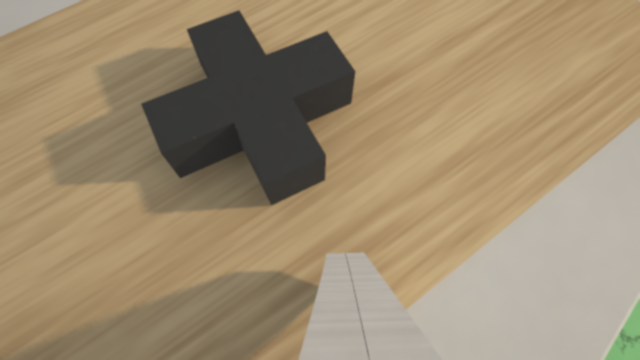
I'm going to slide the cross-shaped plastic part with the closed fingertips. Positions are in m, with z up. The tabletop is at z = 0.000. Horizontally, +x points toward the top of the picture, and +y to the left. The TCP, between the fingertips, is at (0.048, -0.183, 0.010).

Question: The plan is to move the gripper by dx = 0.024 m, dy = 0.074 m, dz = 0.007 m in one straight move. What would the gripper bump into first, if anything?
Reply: Nothing
